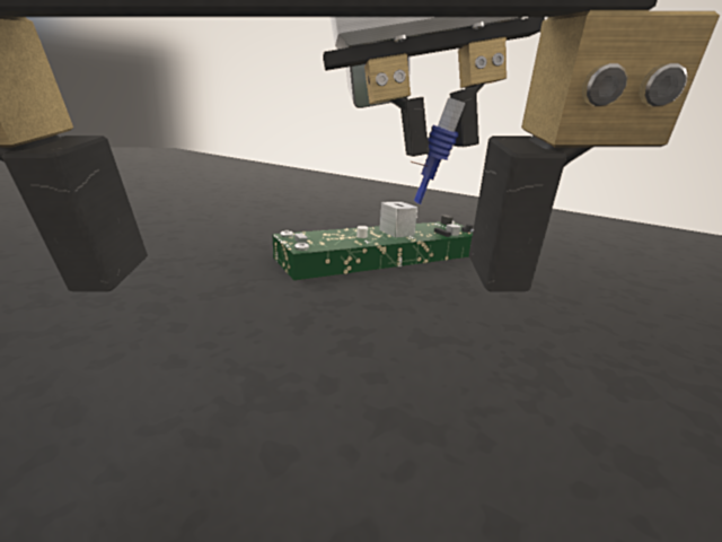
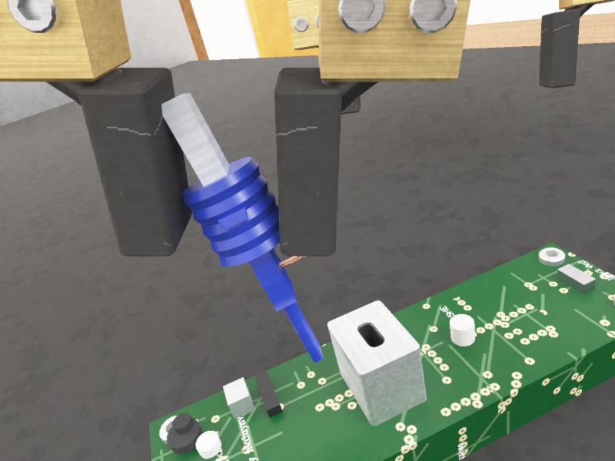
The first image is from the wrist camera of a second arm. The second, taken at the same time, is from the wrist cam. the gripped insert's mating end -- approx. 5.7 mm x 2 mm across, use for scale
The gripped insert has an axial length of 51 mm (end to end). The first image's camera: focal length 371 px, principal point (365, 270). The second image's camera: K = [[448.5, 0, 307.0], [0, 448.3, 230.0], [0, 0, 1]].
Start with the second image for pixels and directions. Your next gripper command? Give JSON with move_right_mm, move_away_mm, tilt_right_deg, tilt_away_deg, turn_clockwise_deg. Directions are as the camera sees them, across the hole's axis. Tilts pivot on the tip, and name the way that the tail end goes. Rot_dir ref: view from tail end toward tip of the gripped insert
{"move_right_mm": 10.9, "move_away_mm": 2.6, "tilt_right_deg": 12, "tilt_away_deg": -10, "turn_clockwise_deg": -9}

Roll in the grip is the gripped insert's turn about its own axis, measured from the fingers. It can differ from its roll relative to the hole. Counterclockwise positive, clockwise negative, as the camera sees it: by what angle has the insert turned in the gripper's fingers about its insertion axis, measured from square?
9°
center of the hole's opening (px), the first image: (399, 205)
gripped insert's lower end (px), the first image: (417, 202)
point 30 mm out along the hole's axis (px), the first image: (404, 143)
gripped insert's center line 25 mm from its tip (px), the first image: (435, 155)
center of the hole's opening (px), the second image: (370, 334)
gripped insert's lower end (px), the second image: (316, 353)
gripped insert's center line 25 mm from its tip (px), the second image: (254, 242)
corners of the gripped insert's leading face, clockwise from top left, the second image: (309, 347), (319, 342), (324, 359), (314, 364)
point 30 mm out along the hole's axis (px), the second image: (342, 199)
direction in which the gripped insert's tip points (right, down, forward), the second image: [0.43, 0.84, 0.32]
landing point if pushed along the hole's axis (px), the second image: (318, 357)
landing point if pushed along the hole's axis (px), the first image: (417, 204)

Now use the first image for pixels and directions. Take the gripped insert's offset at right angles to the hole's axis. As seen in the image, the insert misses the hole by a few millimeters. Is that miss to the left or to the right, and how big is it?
To the right, 9 mm
